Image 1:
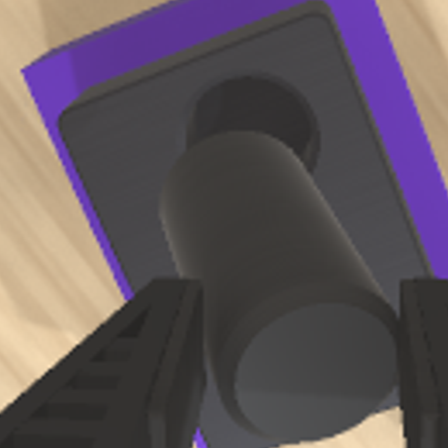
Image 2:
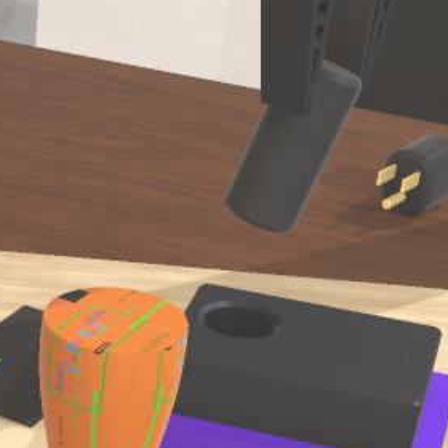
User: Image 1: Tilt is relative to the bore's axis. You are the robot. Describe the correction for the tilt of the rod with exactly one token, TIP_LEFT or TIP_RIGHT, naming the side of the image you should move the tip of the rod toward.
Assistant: TIP_RIGHT

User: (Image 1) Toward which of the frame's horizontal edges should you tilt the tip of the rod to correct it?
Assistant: Toward the bottom edge

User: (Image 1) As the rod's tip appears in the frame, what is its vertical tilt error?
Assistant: Tip tilted up

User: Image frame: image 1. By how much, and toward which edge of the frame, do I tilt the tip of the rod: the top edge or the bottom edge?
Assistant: 9° toward the bottom edge
